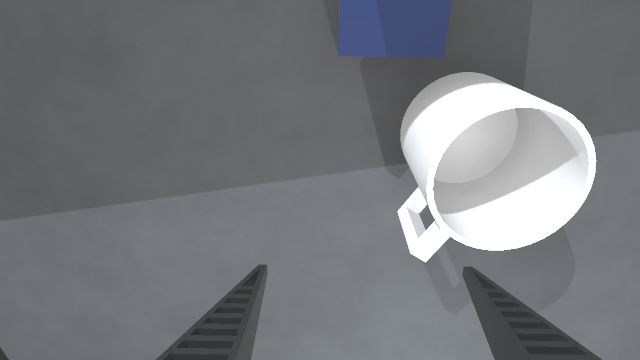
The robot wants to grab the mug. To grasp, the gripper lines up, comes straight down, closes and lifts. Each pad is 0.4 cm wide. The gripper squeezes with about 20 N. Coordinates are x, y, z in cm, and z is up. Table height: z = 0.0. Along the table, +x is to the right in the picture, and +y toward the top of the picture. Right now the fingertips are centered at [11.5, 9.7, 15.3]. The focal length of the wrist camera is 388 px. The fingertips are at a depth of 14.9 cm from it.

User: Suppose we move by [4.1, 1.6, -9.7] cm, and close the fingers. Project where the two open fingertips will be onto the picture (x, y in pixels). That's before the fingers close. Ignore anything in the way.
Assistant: [359, 147] and [486, 147]

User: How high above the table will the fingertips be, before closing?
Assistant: 5.5 cm

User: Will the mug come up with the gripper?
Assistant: Yes.
